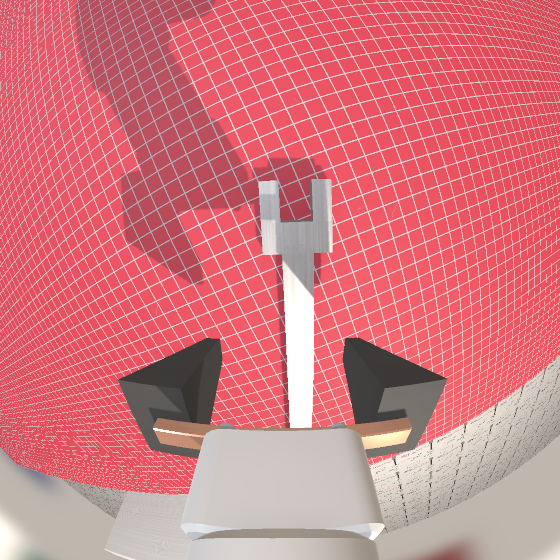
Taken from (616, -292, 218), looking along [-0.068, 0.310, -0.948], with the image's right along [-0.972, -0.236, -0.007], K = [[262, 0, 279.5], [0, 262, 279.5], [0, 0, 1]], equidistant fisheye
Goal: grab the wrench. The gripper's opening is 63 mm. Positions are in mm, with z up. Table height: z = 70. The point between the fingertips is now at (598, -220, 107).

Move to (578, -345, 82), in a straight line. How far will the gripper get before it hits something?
All the way

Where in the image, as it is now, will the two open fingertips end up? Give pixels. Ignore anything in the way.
(317, 117) and (425, 131)
